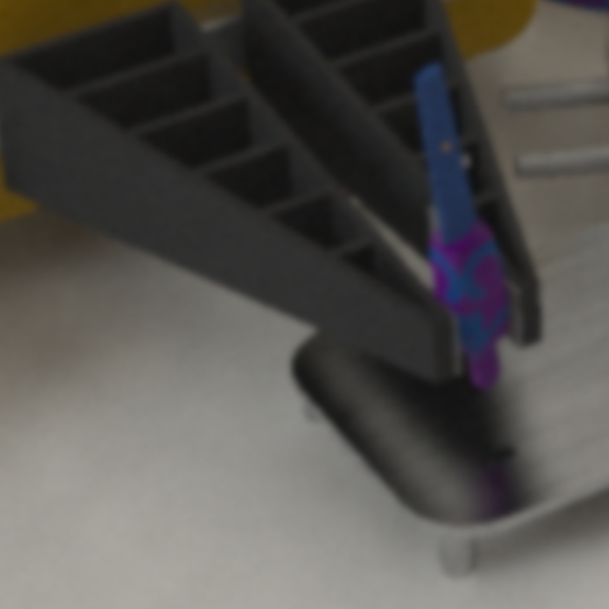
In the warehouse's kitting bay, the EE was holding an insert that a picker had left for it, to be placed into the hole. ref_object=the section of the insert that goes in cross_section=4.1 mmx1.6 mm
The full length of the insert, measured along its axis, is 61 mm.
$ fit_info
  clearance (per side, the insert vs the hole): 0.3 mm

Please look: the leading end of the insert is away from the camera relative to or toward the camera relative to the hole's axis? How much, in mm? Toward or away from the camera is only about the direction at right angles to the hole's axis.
Away, 6.2 mm
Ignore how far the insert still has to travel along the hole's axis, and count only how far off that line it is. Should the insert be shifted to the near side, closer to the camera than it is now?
Yes
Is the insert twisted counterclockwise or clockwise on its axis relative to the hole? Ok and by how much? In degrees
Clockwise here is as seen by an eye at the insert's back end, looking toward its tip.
Can't tell exactly from this view: probably between 10.0° clockwise and 35.0° counterclockwise. A closer look or another angle would help.
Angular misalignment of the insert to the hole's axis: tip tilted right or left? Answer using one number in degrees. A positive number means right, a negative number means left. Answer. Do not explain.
5.4
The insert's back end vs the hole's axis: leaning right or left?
Left
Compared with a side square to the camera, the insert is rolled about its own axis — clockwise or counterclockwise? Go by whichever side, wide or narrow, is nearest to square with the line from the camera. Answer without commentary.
Counterclockwise
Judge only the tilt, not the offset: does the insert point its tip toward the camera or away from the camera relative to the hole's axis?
Away
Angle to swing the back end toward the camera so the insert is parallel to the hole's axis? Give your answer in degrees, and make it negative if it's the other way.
-9.6
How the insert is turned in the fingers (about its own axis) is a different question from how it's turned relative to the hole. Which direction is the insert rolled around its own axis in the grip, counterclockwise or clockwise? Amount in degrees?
Hard to tell from this view: probably between 16.0° clockwise and 29.0° counterclockwise. I'd look again from closer, or from another side.
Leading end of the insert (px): (489, 385)
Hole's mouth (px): (501, 455)
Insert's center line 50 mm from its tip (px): (439, 133)
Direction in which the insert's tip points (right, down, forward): [0.07, 0.72, 0.69]
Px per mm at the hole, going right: 7.1
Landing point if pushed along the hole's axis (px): (491, 428)
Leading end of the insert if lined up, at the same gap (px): (498, 412)
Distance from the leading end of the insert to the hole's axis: 6.3 mm
